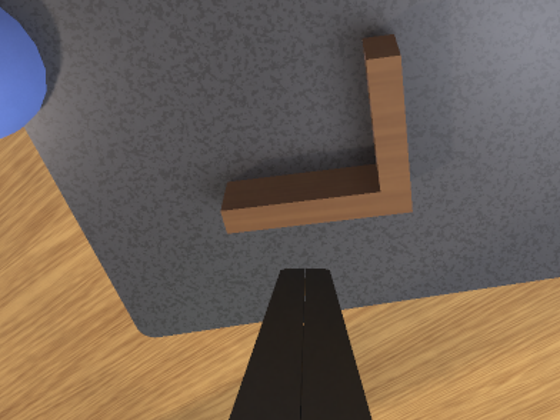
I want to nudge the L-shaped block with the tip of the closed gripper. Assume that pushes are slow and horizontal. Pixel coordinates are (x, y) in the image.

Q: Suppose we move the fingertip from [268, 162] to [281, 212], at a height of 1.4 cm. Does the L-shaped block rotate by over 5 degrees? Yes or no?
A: Yes
